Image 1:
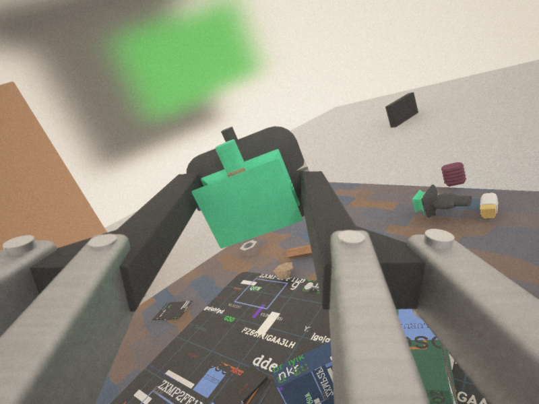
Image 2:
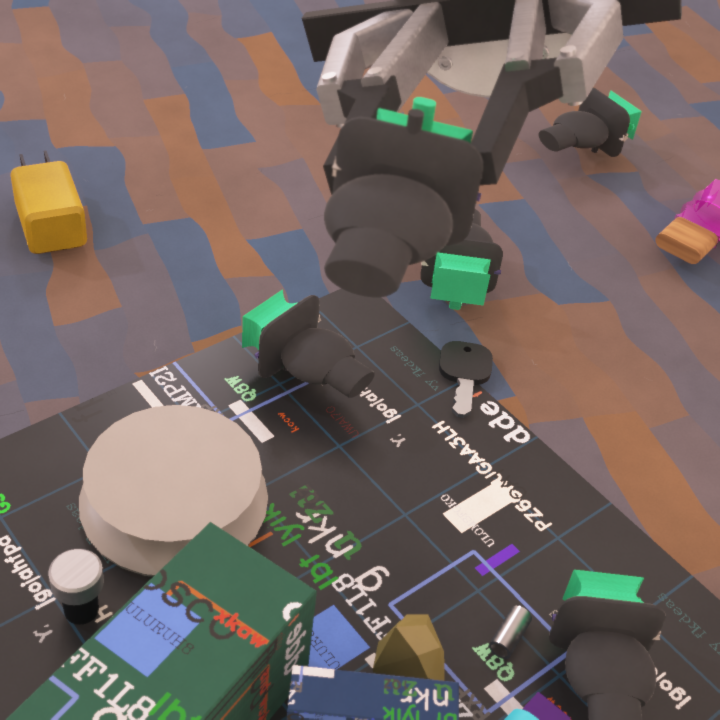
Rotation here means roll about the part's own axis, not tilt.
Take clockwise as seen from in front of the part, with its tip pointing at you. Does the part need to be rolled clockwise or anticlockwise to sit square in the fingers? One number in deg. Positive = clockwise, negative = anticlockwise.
-20
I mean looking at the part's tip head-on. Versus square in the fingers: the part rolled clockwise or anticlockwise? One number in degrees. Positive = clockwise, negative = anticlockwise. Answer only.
+20
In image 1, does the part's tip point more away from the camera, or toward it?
away
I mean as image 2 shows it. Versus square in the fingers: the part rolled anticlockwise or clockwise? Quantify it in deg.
clockwise, 20 deg
